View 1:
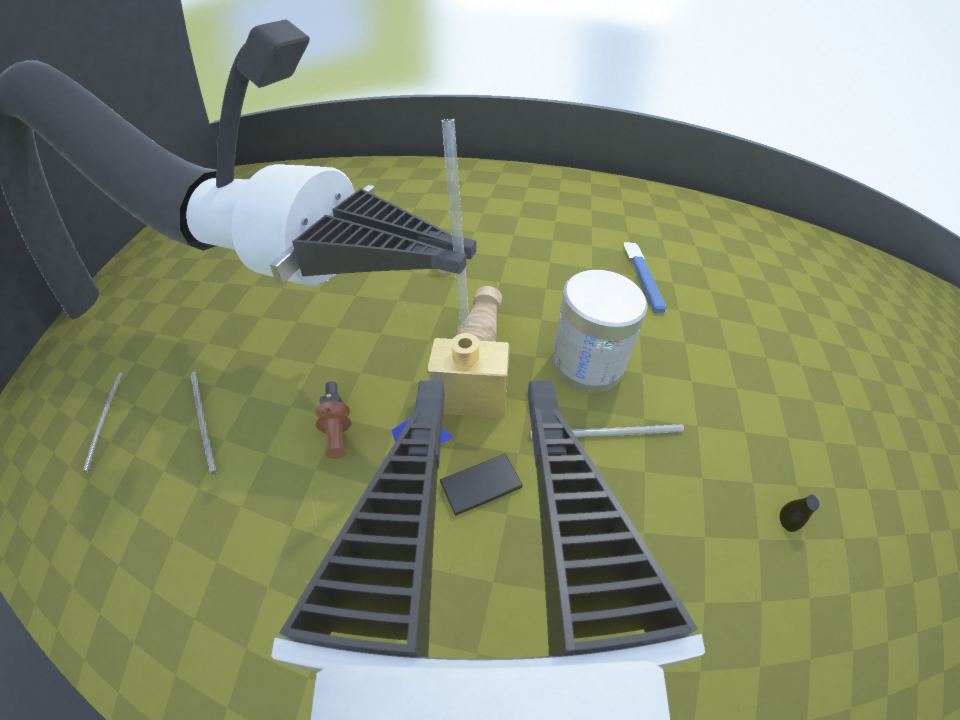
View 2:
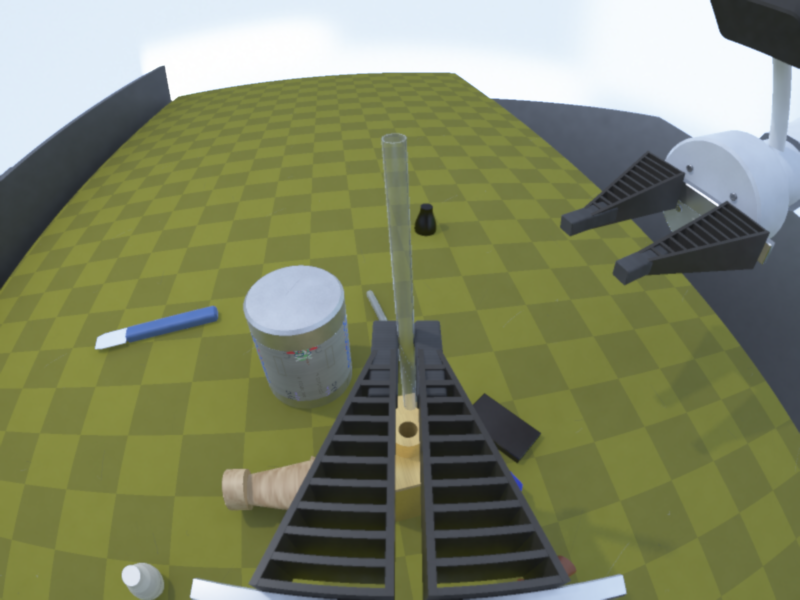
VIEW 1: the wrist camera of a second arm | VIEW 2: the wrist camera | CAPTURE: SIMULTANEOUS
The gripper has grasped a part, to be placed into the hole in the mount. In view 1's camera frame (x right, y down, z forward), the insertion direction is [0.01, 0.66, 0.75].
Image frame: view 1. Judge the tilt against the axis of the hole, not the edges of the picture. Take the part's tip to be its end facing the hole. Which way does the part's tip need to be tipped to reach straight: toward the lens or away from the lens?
Away from the lens, by 5°.
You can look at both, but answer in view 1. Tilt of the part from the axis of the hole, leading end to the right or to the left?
Right
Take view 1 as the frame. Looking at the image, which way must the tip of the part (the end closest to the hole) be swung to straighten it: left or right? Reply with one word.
left
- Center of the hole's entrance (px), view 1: (465, 343)
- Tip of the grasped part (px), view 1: (464, 320)
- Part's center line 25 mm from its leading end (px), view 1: (461, 286)
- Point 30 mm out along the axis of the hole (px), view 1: (463, 309)
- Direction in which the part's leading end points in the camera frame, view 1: [0.04, 0.72, 0.70]
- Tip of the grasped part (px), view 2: (410, 404)
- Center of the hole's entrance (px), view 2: (408, 429)
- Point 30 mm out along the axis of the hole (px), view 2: (410, 394)
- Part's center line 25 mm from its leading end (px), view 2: (408, 373)
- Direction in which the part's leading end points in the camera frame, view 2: [0.05, 0.70, 0.72]
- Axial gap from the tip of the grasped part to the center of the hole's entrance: 21.3 mm
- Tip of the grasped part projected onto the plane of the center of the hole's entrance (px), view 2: (408, 428)
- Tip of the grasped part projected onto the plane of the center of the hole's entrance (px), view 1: (465, 343)
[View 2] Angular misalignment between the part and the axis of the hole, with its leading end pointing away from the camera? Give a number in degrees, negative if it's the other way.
+4
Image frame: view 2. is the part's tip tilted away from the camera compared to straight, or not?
yes
